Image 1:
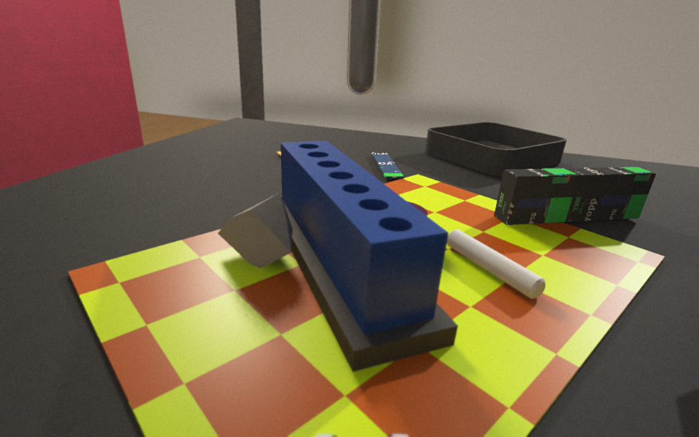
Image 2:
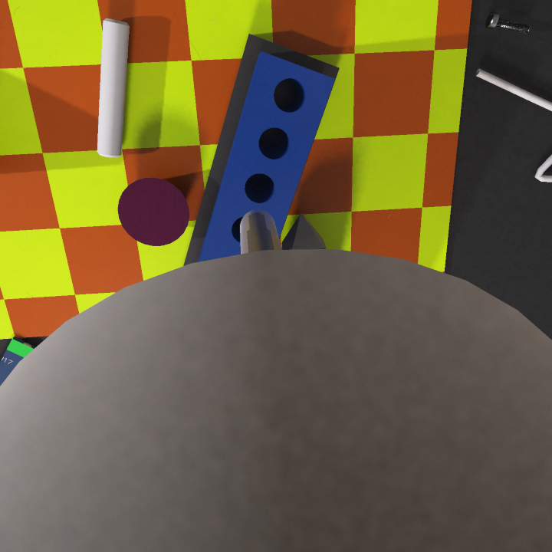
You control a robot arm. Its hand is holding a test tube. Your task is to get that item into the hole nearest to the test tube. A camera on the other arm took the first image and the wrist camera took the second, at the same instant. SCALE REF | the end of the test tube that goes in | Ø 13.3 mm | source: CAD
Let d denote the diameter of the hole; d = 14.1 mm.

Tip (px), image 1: (360, 94)
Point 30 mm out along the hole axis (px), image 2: (261, 204)
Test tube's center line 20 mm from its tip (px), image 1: (362, 47)
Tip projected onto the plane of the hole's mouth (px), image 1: (355, 185)
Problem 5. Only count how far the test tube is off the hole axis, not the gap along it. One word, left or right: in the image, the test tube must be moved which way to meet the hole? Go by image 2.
right
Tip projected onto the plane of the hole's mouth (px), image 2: (254, 195)
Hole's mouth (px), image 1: (355, 188)
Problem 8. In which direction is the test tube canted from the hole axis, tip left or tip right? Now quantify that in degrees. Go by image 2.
1° left
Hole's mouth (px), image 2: (259, 188)
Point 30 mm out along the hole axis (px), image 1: (359, 128)
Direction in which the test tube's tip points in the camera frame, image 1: [-0.03, 0.91, 0.42]
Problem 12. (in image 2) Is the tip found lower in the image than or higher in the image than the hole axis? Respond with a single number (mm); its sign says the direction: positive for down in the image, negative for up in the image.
+3
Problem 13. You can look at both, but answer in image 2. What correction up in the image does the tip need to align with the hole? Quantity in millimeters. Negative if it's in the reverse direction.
+3
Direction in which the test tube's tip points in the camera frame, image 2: [-0.08, -0.39, 0.92]
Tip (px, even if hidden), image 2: (257, 222)
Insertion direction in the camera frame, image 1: [-0.05, 0.91, 0.41]
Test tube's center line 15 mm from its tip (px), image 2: (258, 234)
